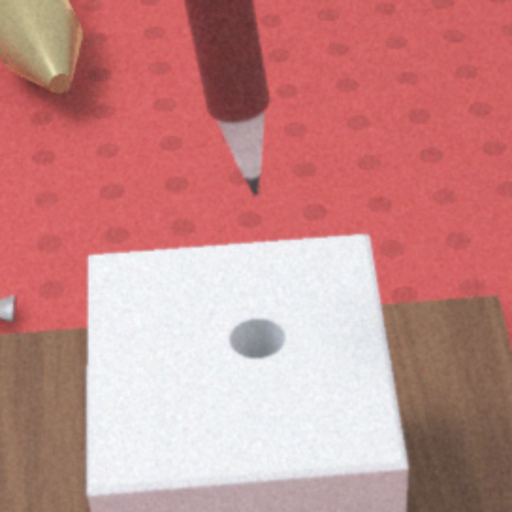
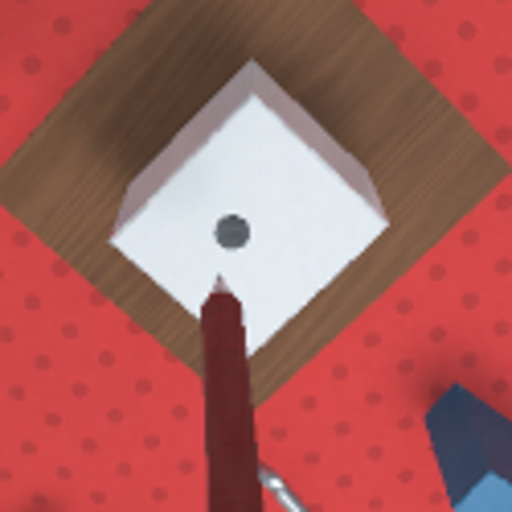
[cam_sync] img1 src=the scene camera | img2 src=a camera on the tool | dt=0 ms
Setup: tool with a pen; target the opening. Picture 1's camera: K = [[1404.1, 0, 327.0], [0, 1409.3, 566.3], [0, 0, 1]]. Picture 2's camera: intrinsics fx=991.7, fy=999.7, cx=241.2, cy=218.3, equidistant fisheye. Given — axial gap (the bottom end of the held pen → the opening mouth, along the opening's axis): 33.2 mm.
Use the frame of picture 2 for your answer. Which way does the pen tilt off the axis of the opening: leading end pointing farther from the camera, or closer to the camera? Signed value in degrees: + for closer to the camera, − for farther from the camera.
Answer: 4.8

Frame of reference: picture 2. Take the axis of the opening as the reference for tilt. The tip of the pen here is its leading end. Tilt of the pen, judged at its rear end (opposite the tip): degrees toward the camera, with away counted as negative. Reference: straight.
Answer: -4.8°

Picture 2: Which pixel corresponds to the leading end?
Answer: [219, 276]

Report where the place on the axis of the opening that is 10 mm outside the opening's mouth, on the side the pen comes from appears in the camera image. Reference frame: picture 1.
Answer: [254, 301]

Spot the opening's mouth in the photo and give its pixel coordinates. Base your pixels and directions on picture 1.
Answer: [257, 338]

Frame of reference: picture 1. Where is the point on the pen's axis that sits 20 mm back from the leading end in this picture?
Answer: [237, 98]

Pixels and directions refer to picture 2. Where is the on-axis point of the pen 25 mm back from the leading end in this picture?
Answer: [222, 321]

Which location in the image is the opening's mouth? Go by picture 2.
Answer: [232, 232]

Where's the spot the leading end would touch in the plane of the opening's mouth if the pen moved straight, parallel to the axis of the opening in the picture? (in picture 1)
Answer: [265, 327]

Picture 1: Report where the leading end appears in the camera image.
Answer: [255, 194]

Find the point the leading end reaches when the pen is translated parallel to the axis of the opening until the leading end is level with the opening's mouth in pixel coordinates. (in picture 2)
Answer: [221, 235]

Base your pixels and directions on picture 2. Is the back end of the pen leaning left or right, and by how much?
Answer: Right, 3.1°

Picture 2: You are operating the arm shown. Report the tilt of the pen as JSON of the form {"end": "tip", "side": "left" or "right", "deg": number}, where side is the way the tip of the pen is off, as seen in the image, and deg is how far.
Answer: {"end": "tip", "side": "left", "deg": 3.1}
